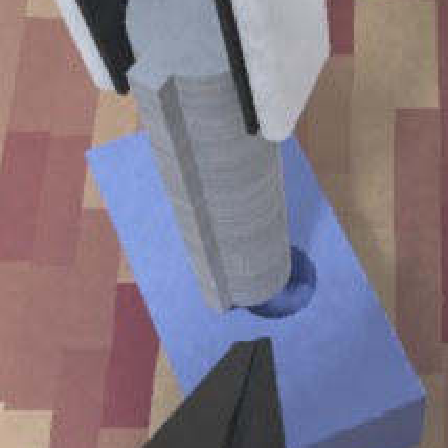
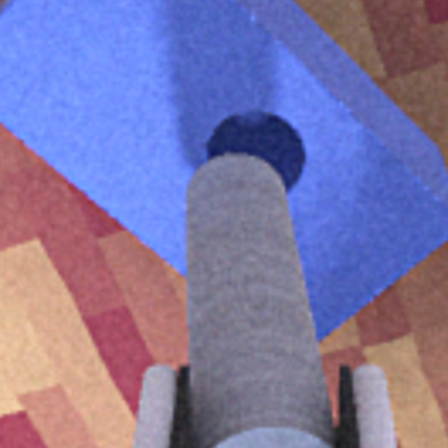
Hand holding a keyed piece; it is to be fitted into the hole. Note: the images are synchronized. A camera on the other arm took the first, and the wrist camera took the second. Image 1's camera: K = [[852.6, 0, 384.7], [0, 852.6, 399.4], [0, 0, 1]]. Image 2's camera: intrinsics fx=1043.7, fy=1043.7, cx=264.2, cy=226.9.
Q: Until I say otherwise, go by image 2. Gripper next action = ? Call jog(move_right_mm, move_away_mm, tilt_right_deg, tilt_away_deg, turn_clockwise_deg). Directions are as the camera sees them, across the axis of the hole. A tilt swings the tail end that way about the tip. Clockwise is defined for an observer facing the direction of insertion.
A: jog(3.2, -3.4, -5, -1, 34)
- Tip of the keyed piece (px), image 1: [247, 265]
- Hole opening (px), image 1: [275, 279]
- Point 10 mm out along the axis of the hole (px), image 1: [268, 257]
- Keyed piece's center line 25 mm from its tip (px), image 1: [234, 203]
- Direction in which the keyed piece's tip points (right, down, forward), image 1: [-0.07, 0.29, 0.95]
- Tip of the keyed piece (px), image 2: [235, 200]
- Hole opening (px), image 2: [255, 158]
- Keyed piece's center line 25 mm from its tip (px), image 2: [244, 276]
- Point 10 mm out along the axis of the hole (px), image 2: [254, 183]
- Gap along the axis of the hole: 10.0 mm
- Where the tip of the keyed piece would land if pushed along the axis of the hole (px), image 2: [236, 175]
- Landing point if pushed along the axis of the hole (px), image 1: [254, 287]
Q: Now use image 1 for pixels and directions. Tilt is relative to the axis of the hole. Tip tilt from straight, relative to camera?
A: 3° away from the camera.
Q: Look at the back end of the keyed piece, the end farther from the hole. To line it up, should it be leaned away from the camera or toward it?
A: Away
